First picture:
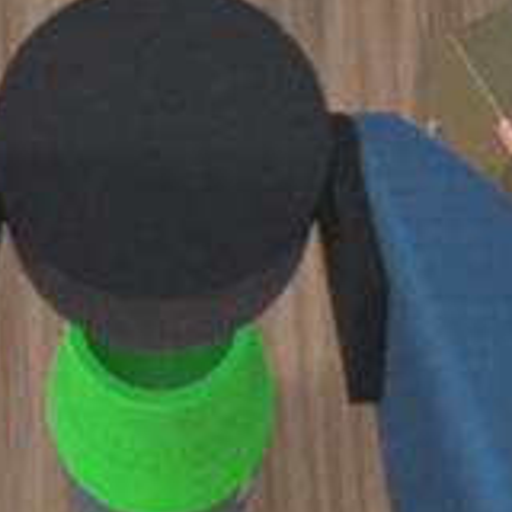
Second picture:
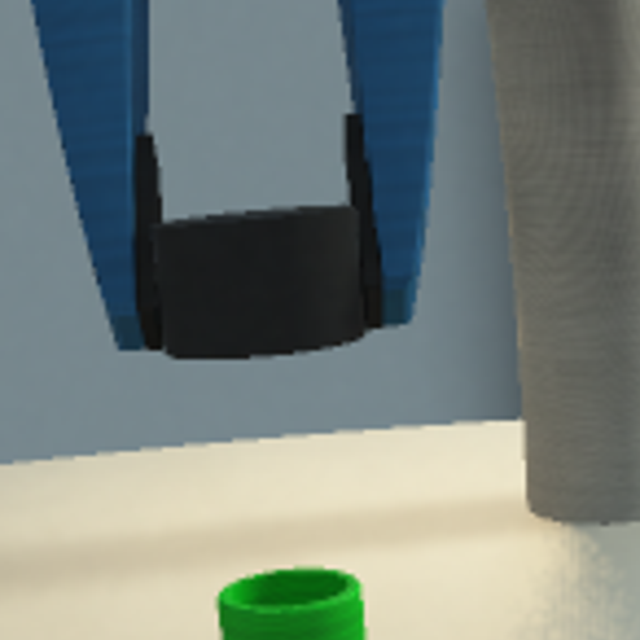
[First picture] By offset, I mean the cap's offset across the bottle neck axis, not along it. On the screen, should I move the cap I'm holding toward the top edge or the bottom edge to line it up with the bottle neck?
bottom

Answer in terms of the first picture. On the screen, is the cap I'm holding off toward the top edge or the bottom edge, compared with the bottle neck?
top
